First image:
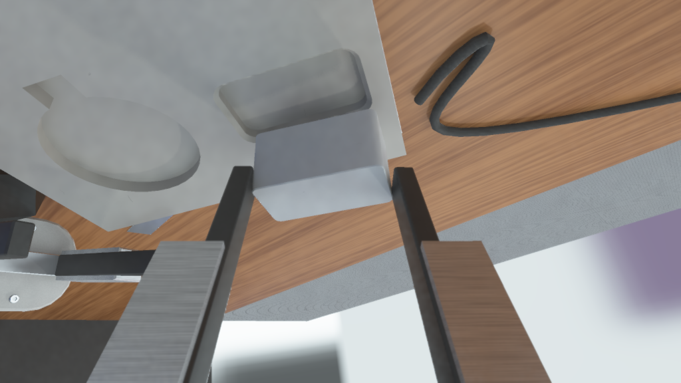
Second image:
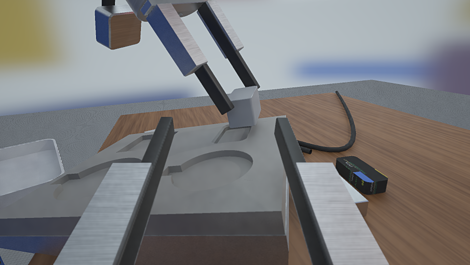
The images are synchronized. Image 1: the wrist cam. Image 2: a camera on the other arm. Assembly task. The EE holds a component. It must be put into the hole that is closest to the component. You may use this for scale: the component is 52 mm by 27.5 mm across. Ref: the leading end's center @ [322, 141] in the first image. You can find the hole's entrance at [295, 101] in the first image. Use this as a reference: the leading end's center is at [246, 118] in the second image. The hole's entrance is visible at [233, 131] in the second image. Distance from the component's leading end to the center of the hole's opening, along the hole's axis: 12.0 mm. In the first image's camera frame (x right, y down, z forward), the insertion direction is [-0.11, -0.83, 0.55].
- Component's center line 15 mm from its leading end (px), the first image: [323, 169]
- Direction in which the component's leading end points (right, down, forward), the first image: [-0.05, -0.84, 0.54]
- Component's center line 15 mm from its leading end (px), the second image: [244, 105]
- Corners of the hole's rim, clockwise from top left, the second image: [225, 125], [252, 121], [244, 139], [211, 143]
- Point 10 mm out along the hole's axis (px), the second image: [232, 123]
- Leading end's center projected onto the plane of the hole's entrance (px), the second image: [248, 128]
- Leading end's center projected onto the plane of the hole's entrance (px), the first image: [320, 121]
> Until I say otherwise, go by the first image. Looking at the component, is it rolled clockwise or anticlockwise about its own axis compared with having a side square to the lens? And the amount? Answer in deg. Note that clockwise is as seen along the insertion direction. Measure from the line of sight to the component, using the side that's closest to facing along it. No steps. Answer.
16° anticlockwise
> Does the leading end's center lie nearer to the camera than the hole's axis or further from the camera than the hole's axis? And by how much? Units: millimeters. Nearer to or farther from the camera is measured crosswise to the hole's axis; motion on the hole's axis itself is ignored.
13.5 mm further
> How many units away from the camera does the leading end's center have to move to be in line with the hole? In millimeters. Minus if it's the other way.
-13.5
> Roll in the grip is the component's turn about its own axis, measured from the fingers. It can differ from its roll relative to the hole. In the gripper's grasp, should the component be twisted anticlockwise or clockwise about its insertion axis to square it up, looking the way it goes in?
Clockwise
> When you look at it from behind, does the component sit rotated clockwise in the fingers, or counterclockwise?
counterclockwise
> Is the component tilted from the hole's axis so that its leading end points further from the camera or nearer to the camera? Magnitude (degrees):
1° nearer
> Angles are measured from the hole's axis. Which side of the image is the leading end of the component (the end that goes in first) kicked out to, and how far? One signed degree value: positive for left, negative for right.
-3°
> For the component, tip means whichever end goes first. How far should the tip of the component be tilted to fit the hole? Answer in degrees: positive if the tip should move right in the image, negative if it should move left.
-3°
